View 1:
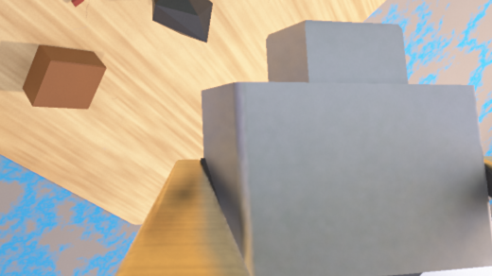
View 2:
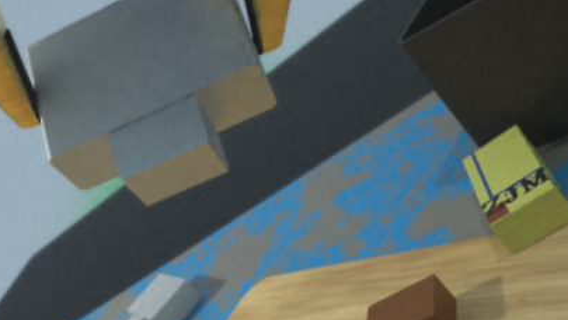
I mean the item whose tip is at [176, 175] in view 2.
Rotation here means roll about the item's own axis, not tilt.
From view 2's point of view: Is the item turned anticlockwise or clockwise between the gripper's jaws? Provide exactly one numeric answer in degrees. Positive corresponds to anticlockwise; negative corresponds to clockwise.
11.6

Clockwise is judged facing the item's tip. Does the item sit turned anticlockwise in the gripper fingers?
Yes

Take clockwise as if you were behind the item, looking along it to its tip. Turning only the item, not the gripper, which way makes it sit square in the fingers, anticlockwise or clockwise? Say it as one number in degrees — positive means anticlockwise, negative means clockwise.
11.6

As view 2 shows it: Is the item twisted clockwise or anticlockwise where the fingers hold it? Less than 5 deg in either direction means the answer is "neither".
Anticlockwise
